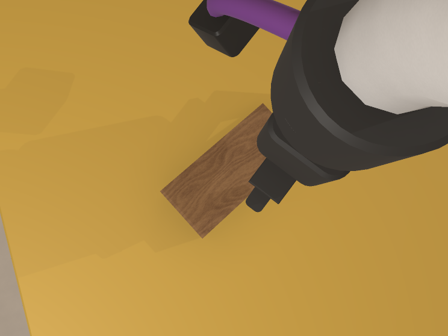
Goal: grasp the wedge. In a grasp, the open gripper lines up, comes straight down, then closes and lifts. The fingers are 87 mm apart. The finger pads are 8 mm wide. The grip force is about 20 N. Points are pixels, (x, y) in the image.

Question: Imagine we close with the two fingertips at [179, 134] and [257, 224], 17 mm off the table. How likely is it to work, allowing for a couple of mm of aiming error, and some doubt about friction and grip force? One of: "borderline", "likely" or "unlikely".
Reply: likely
